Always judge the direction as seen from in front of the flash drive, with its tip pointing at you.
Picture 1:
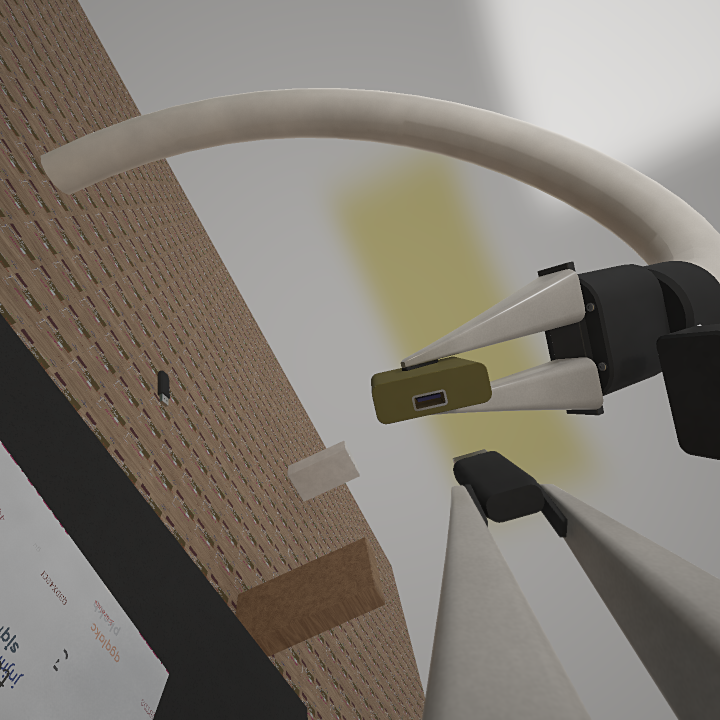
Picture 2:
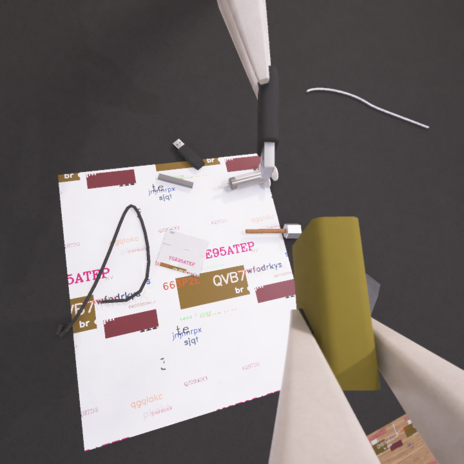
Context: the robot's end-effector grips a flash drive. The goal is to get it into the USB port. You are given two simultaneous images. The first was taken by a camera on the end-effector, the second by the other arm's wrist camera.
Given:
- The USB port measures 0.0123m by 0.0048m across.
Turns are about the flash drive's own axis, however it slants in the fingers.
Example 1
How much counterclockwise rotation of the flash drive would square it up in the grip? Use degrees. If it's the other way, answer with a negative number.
15

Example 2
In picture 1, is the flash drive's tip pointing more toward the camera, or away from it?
Away

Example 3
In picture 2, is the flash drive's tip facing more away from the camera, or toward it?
Toward
